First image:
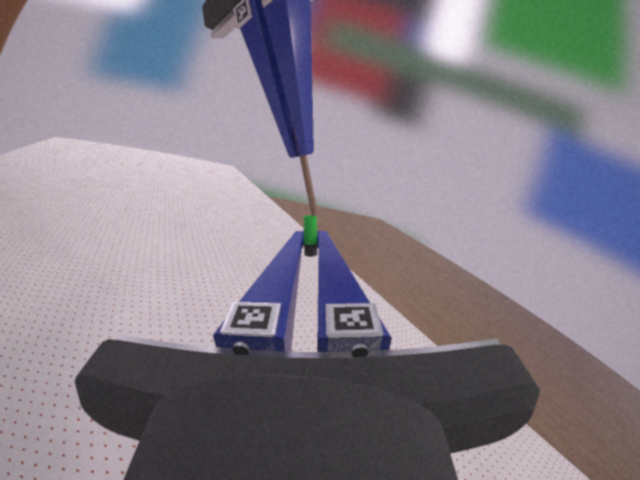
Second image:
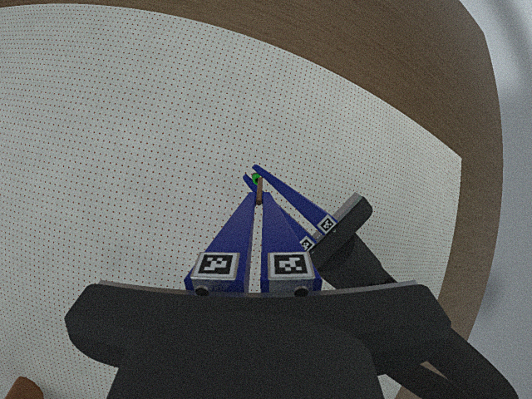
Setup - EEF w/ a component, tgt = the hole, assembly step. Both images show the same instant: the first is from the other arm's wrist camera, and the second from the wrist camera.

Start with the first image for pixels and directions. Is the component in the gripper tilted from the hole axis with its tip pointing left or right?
right

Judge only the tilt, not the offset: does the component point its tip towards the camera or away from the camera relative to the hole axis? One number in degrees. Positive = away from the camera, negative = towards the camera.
1

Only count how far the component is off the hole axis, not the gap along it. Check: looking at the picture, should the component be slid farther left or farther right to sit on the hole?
Farther left

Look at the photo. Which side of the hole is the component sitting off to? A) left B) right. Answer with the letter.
B
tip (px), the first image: (314, 214)
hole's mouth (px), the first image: (310, 216)
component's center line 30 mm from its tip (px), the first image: (304, 164)
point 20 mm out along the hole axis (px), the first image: (309, 182)
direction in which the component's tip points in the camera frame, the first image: [0.19, 0.94, 0.28]
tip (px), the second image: (260, 179)
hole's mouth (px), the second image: (257, 180)
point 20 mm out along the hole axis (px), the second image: (259, 184)
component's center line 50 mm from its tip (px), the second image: (258, 201)
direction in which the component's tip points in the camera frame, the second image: [0.00, -0.39, 0.92]
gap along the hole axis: 1 mm
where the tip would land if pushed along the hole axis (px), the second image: (260, 178)
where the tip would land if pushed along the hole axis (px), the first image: (314, 216)
